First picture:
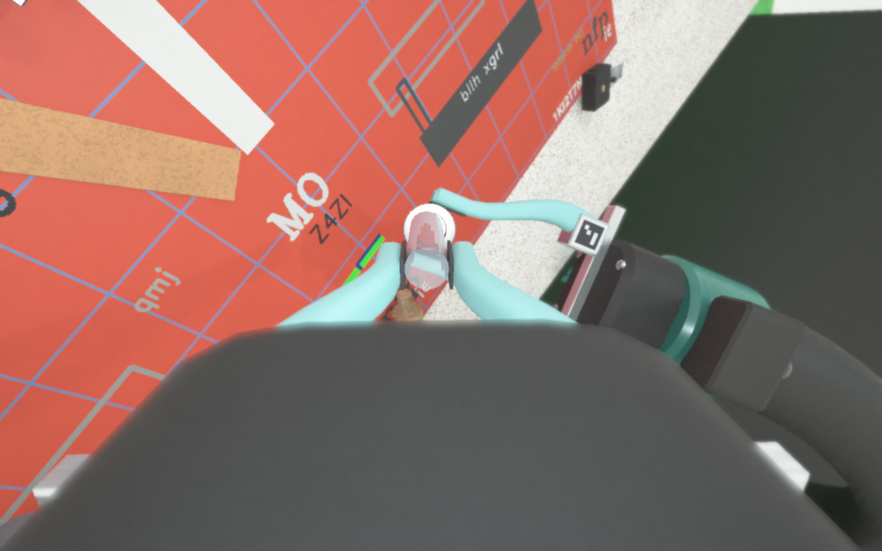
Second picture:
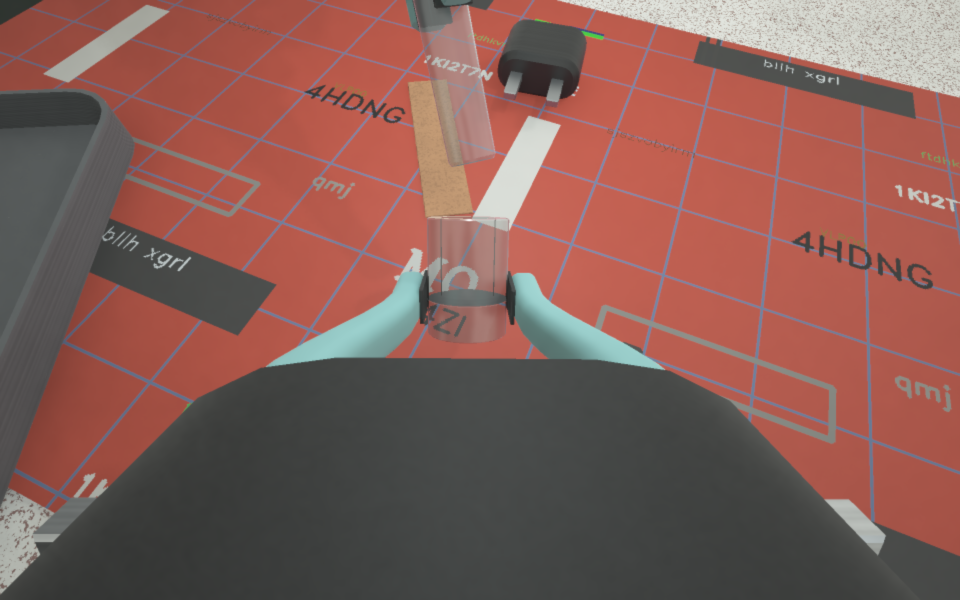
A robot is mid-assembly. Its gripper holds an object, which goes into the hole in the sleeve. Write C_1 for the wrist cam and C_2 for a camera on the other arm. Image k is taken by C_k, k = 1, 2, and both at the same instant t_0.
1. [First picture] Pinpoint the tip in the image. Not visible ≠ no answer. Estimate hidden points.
[426, 226]
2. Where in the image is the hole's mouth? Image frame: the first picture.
[429, 229]
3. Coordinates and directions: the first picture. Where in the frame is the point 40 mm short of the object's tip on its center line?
[426, 260]
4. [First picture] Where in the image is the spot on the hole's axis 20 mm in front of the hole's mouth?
[429, 231]
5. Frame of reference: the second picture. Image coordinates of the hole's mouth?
[468, 217]
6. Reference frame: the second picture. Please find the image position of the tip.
[472, 162]
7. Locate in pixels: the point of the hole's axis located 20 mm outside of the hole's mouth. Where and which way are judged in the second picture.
[468, 141]
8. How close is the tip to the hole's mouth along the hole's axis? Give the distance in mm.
14.8 mm
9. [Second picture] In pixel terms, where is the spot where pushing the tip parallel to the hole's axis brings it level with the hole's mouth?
[472, 217]
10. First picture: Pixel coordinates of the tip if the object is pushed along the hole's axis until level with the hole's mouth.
[426, 225]
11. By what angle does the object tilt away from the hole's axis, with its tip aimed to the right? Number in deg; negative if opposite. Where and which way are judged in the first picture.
-0.6
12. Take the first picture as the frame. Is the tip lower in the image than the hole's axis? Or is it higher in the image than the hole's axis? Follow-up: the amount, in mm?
Higher, 1.7 mm
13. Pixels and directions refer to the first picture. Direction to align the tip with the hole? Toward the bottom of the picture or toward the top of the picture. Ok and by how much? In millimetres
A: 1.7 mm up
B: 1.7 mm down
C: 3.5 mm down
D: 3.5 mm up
B
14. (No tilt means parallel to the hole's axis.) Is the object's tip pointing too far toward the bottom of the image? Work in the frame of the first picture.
No
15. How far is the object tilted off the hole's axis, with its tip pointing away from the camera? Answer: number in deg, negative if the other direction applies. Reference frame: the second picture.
5.8
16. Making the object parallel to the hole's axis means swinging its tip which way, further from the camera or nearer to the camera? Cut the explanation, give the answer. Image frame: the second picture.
Nearer
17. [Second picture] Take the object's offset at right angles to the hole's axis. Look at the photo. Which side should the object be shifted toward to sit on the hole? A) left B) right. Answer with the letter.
A
